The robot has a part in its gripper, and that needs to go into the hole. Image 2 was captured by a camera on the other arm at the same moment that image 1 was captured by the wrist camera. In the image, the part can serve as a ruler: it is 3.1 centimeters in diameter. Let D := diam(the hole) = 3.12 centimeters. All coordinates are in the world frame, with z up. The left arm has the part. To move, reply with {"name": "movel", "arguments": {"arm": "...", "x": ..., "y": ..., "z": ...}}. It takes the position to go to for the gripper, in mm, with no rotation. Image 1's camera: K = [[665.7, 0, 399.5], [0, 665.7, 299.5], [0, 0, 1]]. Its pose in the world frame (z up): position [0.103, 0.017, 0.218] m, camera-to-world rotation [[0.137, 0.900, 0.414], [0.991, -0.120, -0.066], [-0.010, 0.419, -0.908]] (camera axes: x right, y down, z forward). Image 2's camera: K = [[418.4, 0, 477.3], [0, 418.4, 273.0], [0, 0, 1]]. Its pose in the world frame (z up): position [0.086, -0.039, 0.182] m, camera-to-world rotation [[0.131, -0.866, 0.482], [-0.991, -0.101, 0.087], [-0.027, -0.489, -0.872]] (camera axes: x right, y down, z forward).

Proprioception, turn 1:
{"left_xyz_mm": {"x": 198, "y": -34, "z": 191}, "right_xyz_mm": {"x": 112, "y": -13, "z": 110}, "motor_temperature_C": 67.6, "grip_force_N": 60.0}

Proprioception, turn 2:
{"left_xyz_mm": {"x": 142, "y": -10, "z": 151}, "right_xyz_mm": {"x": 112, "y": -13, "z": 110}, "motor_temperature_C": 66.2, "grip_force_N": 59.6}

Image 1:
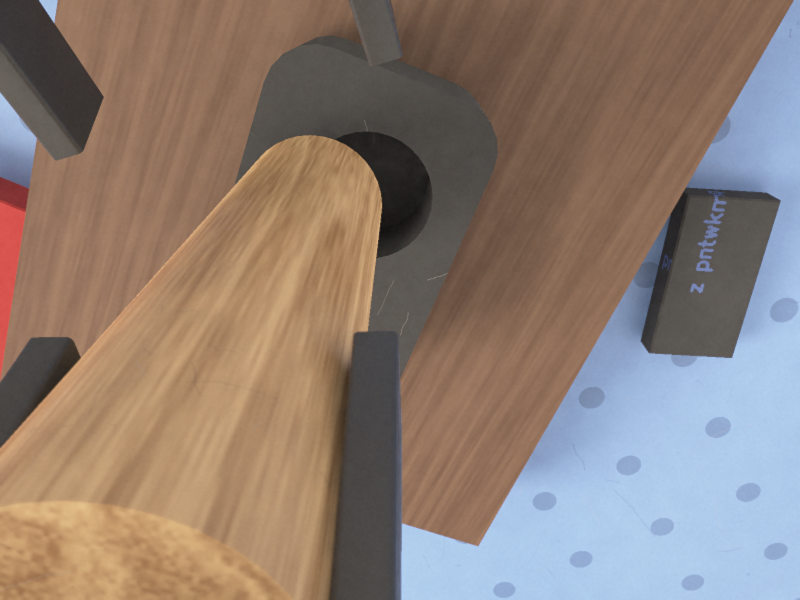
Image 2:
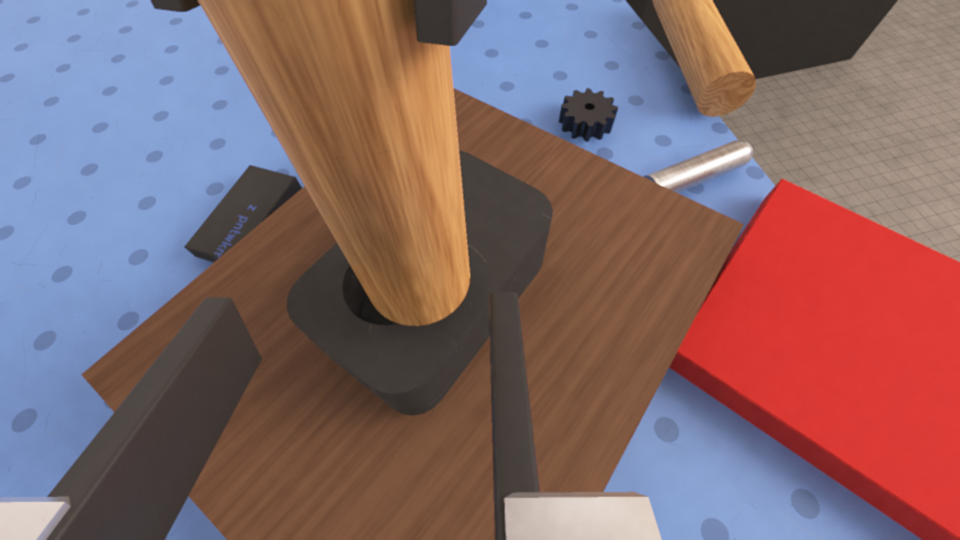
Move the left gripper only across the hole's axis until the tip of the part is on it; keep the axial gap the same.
{"name": "movel", "arguments": {"arm": "left", "x": 145, "y": 1, "z": 151}}
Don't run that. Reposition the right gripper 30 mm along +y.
{"name": "movel", "arguments": {"arm": "right", "x": 112, "y": 17, "z": 110}}
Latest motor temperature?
66.2 C
